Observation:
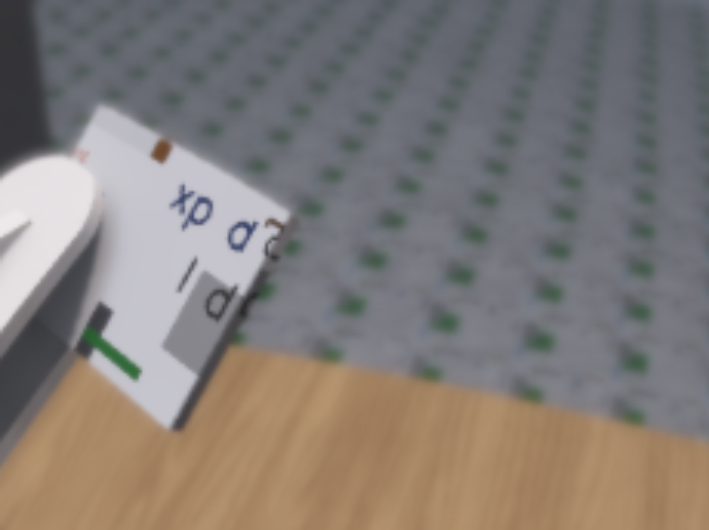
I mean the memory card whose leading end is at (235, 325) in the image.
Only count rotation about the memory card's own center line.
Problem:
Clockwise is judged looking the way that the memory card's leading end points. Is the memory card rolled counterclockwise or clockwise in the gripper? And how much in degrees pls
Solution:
22 degrees clockwise

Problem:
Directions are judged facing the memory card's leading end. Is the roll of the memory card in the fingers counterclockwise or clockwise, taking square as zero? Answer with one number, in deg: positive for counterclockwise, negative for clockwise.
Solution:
+22
